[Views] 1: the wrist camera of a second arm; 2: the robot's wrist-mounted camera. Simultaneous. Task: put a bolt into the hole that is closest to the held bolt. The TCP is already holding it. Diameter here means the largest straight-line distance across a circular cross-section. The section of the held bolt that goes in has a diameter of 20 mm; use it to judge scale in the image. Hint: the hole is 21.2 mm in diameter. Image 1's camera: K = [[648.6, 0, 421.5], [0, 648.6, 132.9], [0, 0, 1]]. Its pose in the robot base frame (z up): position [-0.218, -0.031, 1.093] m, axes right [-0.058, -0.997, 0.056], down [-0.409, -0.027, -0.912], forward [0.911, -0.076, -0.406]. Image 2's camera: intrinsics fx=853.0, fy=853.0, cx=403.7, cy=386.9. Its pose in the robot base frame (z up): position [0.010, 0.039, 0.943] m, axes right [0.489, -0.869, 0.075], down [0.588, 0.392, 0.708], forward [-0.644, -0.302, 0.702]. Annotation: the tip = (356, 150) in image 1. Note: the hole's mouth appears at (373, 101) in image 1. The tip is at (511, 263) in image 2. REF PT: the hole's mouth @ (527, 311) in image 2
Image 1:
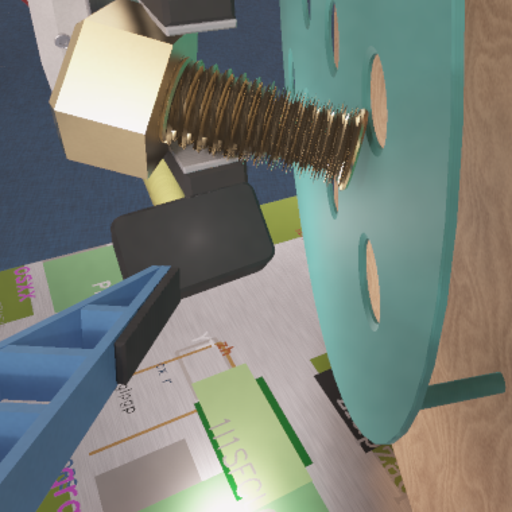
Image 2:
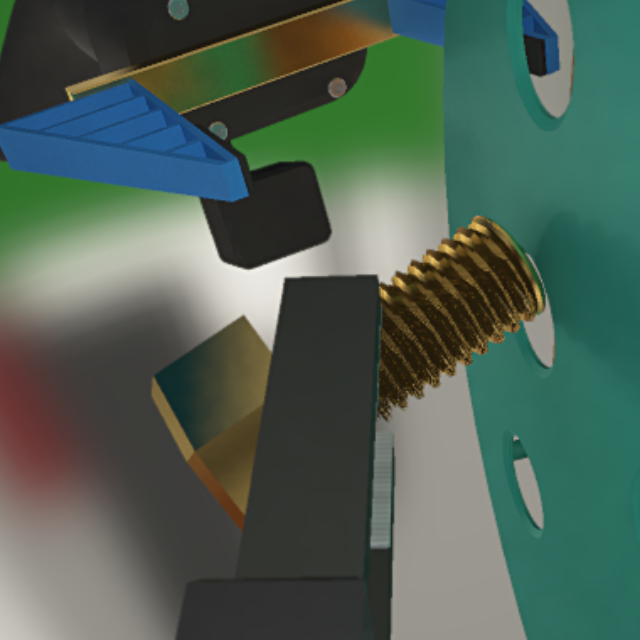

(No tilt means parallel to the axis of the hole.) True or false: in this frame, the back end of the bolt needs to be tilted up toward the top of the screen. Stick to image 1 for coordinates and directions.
False

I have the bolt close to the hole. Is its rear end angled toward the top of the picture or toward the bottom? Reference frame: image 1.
Top

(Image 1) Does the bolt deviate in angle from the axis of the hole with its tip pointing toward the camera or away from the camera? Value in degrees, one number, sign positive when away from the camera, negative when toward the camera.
-7

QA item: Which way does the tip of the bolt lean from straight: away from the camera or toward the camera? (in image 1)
The tip leans 7° toward the camera.

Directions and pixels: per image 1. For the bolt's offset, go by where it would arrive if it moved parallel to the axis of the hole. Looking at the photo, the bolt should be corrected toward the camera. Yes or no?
Yes

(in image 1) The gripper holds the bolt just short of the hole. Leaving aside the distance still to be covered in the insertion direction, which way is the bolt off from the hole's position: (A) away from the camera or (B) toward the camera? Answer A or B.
A

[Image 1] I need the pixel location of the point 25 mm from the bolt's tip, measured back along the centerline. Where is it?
(247, 119)

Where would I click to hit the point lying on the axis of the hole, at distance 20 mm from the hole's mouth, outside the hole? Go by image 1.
(280, 107)

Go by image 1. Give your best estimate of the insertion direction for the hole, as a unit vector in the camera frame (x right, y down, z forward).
[0.95, -0.07, 0.29]

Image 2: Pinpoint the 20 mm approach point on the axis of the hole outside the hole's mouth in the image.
(419, 338)

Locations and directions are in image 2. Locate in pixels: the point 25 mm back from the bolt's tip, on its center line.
(389, 349)

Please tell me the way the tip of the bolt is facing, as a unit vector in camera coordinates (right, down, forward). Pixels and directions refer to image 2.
[0.81, -0.57, 0.11]

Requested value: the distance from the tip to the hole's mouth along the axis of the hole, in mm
3

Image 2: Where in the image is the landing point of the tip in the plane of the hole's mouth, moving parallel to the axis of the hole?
(530, 259)

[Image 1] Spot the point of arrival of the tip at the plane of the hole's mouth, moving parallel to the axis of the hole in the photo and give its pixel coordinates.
(371, 149)

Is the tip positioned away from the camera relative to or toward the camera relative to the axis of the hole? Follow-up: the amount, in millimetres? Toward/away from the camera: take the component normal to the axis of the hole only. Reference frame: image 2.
8 mm toward

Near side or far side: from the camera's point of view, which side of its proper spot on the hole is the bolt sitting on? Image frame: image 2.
Near side
